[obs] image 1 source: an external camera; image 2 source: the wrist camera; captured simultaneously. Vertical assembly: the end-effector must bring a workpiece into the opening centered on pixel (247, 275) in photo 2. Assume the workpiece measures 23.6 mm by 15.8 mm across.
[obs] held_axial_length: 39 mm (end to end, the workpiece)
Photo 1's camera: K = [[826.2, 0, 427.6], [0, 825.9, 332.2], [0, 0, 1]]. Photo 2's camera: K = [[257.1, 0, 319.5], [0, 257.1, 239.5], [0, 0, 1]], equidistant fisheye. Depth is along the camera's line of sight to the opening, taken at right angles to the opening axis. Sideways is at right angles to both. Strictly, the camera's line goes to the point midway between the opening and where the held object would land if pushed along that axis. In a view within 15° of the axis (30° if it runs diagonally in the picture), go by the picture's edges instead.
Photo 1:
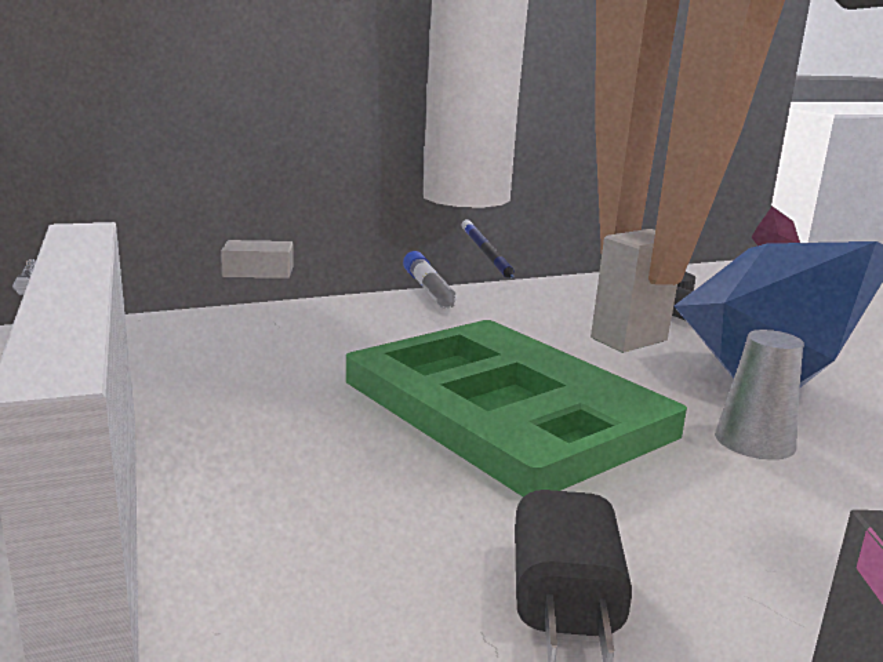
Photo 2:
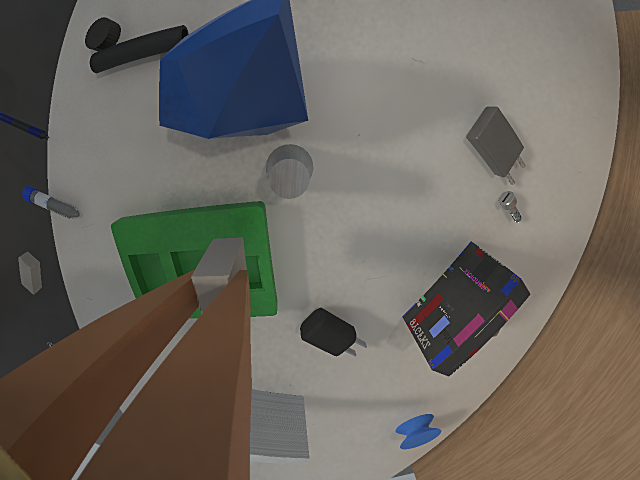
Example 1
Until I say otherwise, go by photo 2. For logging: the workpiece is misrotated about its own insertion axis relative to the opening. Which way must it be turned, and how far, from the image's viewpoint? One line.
counterclockwise 2 degrees
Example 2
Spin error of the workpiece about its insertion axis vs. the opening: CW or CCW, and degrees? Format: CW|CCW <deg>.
CW 2
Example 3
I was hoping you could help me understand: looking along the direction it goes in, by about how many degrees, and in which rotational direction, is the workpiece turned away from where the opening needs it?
2° clockwise
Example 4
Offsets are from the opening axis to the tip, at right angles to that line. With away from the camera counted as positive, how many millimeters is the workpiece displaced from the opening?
-22.7 mm
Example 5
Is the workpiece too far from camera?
No
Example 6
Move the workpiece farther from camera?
Yes
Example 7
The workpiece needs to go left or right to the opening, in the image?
Right
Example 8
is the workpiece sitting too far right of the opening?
no
